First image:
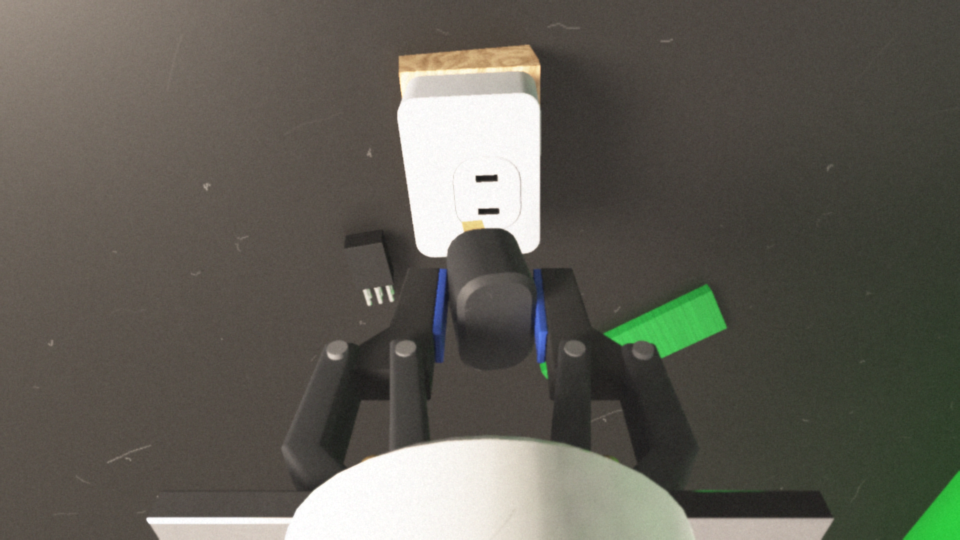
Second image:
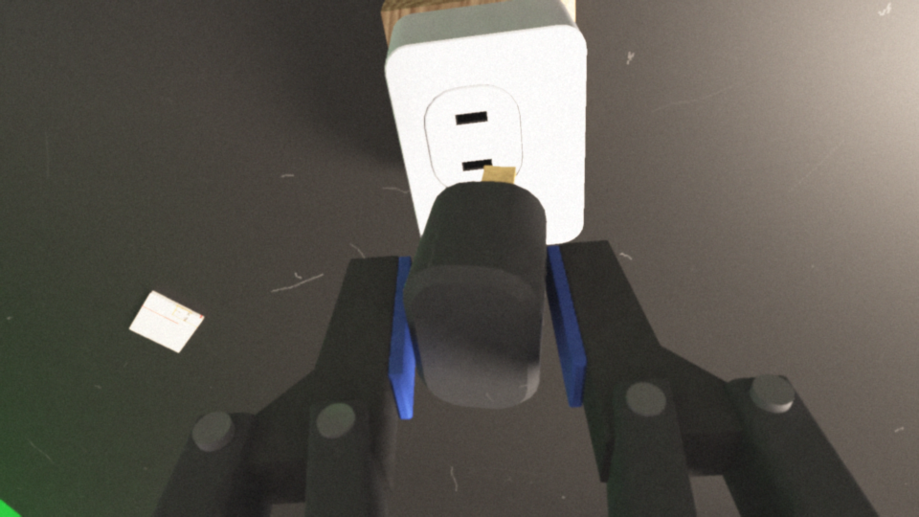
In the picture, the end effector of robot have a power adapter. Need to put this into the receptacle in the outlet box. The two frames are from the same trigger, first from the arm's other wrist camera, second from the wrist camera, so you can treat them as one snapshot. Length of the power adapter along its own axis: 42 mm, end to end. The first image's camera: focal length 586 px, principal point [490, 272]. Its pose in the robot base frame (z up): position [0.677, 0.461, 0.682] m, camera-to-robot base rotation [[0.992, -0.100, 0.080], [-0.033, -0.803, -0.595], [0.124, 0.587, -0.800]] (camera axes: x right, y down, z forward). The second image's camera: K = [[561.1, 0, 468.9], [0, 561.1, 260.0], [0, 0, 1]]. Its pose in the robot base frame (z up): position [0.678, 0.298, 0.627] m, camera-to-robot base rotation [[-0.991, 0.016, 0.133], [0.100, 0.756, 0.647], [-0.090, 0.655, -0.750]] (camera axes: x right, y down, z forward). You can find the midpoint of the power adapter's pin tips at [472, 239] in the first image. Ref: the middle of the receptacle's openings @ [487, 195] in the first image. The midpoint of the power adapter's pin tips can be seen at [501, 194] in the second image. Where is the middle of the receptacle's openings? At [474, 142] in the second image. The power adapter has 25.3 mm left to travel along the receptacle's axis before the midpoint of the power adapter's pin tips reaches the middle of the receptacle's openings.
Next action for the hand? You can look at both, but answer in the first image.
Swing the power adapter's tail end 10° to the left, pivoting on its leading end. Twist it 3° anticlockwise, as seen from its tail end. Move the power adapter 4.6 mm to the right and 1.5 mm nearer to the camera. Then push it straight in.
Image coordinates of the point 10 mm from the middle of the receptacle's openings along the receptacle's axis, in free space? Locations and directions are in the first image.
[487, 210]
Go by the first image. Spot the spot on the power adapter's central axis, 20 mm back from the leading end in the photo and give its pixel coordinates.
[483, 277]
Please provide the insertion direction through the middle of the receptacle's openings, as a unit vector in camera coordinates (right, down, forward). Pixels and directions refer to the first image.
[0.00, -0.60, 0.80]
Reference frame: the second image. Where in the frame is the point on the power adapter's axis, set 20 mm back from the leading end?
[489, 258]
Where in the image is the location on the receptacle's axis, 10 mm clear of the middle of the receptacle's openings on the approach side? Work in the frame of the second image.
[476, 163]
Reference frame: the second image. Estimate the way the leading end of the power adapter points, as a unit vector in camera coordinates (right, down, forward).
[0.15, -0.66, 0.74]
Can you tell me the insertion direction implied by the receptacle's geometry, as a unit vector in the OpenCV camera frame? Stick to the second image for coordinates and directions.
[-0.03, -0.65, 0.76]
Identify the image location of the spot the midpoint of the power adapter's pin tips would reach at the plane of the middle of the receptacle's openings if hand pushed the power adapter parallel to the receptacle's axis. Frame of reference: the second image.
[493, 136]
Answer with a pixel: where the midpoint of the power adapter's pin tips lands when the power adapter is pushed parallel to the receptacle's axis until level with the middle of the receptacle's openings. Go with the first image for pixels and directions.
[474, 198]
